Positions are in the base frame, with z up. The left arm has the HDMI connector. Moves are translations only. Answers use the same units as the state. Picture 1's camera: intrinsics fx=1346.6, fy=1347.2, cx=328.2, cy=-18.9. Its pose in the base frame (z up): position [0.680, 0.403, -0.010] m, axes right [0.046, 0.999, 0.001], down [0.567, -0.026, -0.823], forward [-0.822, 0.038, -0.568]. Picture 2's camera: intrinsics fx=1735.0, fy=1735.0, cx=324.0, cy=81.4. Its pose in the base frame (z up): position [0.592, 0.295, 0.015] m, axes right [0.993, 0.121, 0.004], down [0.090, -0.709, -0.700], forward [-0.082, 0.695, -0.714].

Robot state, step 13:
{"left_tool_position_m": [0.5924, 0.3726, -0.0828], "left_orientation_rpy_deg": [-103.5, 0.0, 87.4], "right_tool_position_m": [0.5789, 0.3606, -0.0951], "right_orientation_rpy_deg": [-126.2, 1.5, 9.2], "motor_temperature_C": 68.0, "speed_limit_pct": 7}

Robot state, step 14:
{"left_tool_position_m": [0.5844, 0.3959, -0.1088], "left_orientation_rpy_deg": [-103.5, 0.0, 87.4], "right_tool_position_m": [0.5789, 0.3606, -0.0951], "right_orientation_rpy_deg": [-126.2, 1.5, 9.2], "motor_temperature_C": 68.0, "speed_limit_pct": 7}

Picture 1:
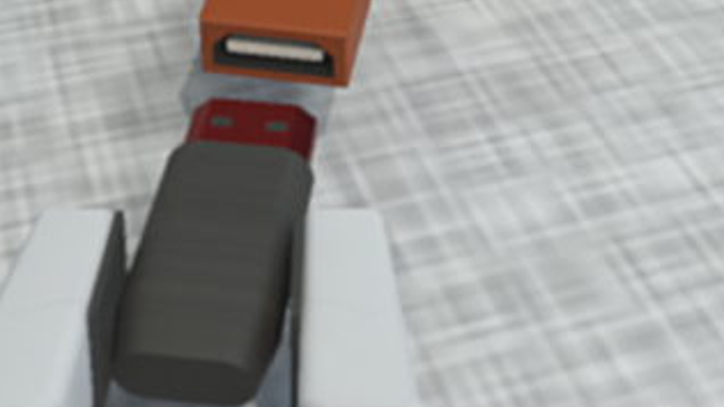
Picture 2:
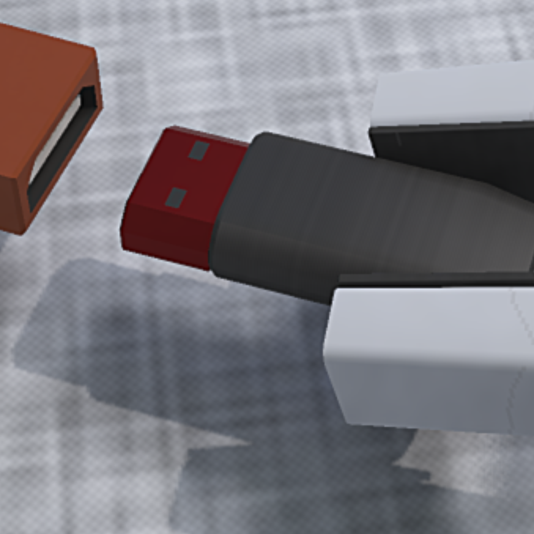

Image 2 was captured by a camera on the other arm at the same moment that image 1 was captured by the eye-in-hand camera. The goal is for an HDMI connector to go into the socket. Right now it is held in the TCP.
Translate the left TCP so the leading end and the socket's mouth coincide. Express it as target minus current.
[-0.0084, 0.0020, 0.0020]
